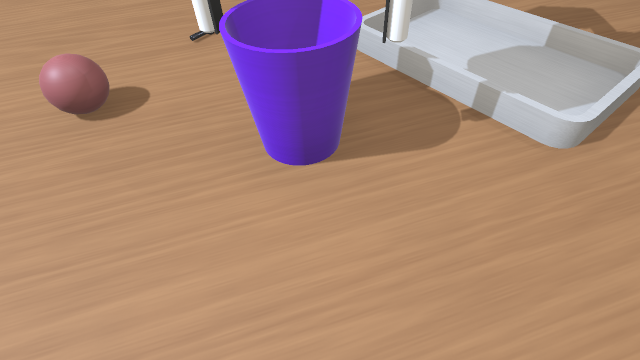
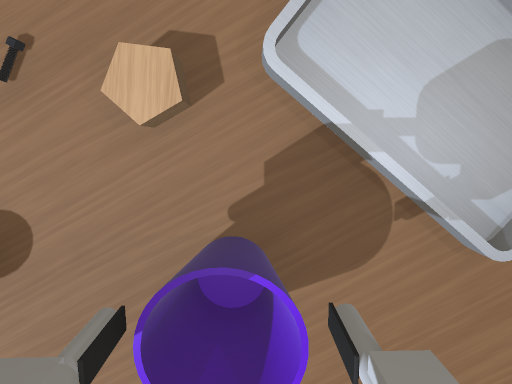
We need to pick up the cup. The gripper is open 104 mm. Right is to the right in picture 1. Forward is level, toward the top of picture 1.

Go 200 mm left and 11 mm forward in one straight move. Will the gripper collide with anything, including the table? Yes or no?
Yes
